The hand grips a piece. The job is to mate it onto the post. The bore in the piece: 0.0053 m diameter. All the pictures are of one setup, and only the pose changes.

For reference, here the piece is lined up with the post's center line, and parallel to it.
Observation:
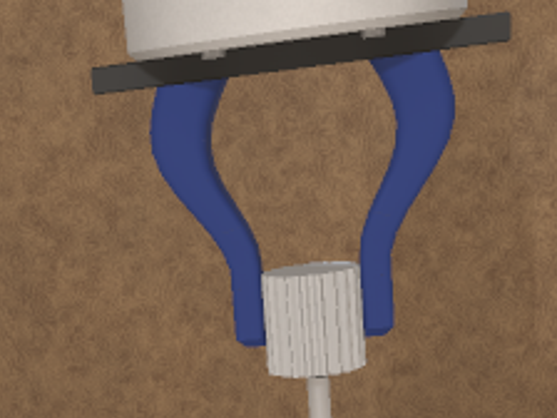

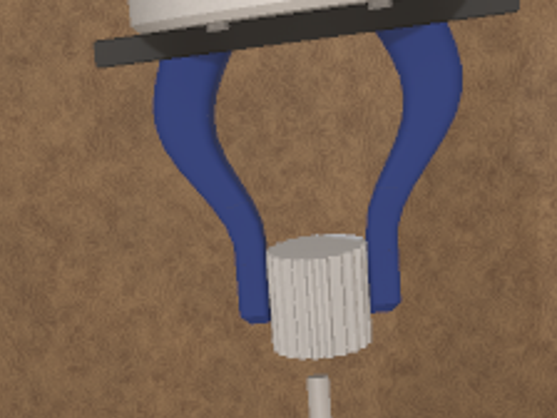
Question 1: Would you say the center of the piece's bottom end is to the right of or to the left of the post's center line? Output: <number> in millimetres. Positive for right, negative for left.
1.6

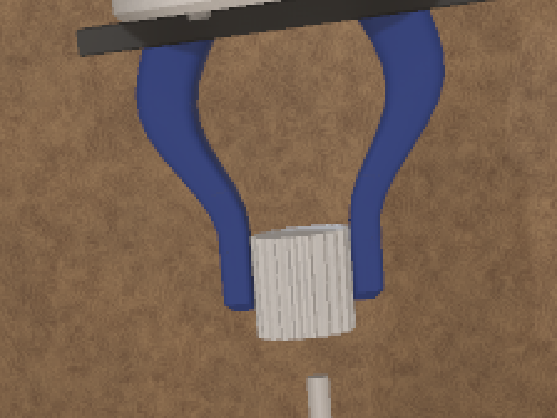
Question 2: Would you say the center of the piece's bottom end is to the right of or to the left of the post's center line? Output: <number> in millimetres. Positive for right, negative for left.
-1.9

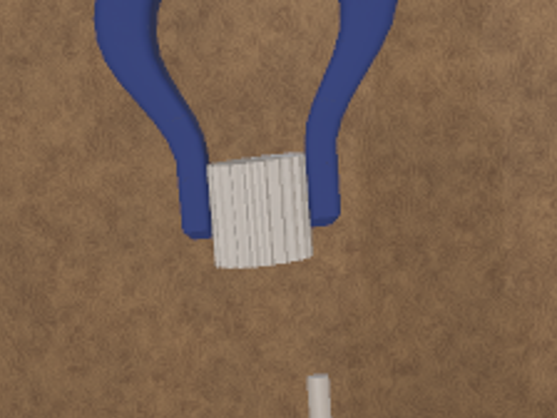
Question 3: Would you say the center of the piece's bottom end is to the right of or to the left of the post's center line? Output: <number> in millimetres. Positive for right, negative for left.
-10.3

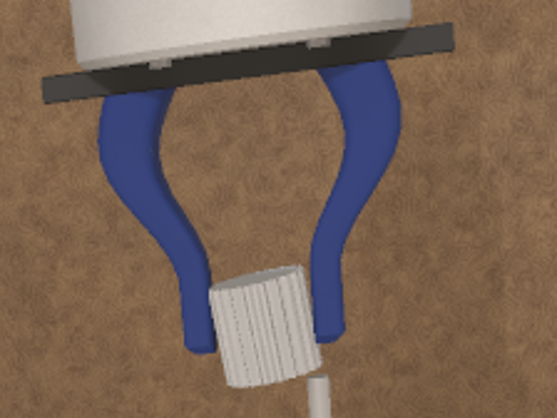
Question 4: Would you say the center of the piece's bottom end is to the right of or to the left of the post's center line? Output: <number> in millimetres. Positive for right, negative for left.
-9.9

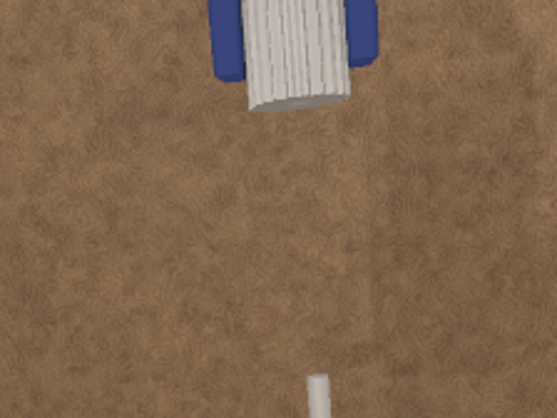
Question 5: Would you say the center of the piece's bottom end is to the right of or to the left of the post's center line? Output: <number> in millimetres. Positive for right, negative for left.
0.3

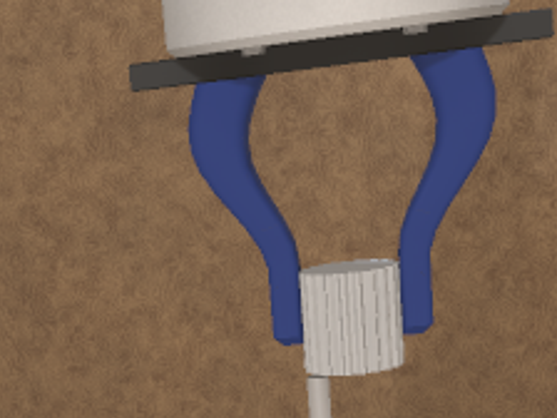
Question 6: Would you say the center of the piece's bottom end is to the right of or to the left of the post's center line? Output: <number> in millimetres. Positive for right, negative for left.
8.6
